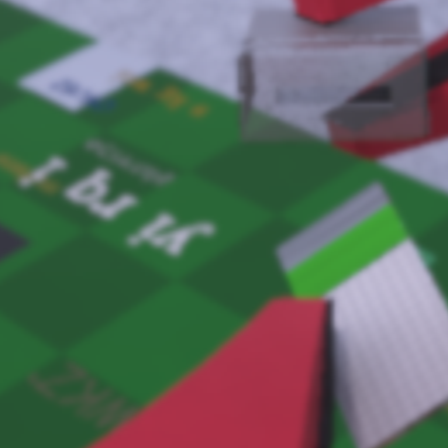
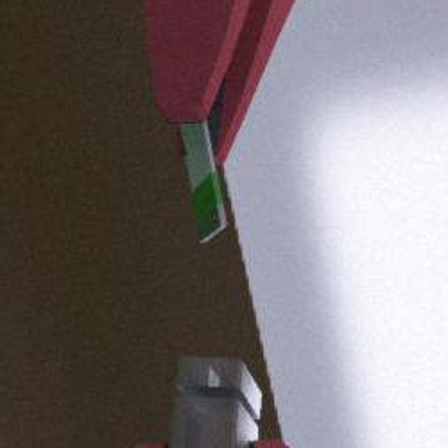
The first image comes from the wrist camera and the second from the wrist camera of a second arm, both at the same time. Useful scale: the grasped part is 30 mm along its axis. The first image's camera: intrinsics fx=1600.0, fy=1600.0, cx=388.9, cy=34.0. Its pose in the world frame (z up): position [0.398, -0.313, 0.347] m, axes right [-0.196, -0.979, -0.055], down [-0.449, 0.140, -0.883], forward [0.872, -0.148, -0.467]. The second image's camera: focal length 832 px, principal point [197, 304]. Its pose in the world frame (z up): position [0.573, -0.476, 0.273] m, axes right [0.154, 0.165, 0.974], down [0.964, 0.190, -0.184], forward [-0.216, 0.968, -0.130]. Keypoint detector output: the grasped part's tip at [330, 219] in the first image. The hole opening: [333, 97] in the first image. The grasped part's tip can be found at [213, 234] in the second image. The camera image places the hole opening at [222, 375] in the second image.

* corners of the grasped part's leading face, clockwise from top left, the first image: [276, 249], [377, 181], [383, 189], [282, 257]
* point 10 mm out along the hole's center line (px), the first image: [330, 123]
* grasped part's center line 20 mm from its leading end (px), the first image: [388, 343]
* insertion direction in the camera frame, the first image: [-0.01, -0.24, 0.97]
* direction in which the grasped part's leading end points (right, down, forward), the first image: [-0.28, -0.44, 0.85]
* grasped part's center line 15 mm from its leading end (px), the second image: [199, 157]
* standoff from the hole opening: 27.0 mm
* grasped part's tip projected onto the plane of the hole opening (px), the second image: [197, 373]
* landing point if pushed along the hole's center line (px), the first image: [336, 135]

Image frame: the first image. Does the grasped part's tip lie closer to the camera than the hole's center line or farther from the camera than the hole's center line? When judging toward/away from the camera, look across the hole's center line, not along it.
farther

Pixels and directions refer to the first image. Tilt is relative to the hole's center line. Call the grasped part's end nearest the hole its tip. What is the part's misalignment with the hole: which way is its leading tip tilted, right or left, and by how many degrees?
Left, 17 degrees

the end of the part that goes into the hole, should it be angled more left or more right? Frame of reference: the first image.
right

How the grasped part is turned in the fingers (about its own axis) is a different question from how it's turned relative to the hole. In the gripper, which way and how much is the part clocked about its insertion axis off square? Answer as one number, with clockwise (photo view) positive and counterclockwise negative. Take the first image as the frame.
-29°

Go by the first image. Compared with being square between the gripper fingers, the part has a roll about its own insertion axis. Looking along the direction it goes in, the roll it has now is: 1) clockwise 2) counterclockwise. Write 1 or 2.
2

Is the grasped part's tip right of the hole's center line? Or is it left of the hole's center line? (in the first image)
right

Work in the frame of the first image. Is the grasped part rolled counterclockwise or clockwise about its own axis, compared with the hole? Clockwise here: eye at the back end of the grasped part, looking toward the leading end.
counterclockwise

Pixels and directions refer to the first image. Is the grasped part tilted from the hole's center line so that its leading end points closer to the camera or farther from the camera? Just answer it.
closer

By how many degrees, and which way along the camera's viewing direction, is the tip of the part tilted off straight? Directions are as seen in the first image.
12° toward the camera
